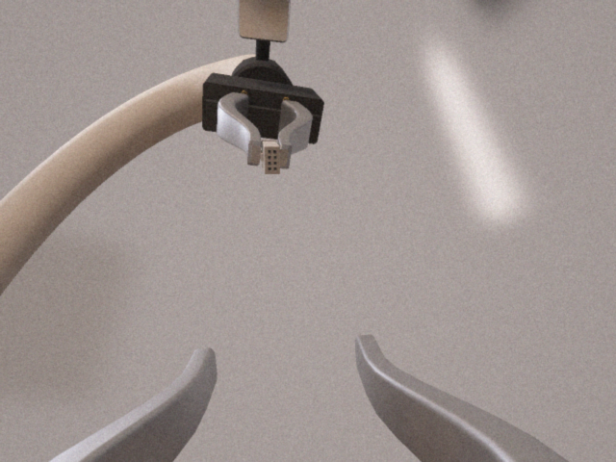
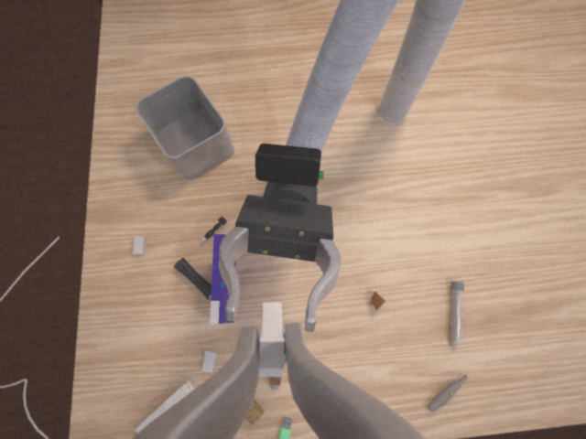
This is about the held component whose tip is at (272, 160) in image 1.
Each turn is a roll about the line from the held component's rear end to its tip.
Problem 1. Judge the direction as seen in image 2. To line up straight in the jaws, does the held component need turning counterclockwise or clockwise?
counterclockwise
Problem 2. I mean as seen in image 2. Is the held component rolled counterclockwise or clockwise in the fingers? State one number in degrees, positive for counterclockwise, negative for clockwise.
-6.5
